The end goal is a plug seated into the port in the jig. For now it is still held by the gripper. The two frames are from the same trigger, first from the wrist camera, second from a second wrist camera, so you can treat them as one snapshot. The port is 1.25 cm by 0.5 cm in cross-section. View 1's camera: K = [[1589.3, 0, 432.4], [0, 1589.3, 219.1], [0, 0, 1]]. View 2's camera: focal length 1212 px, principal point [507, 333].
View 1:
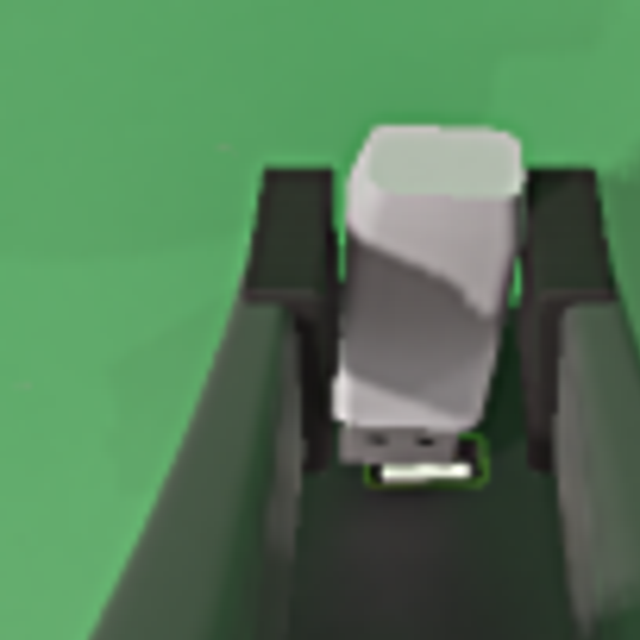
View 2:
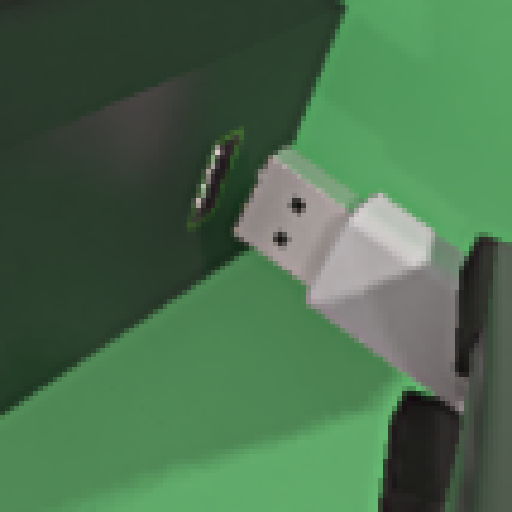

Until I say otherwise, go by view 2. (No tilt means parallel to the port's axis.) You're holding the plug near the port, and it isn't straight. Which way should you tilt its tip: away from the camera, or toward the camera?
away
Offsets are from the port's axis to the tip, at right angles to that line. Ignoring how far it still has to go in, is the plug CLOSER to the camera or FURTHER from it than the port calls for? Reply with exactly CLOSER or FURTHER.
CLOSER
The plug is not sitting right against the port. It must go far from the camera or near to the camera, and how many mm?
Far from the camera, by 3 mm.
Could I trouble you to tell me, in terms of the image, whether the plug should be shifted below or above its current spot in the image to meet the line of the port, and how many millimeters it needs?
Below, 2 mm
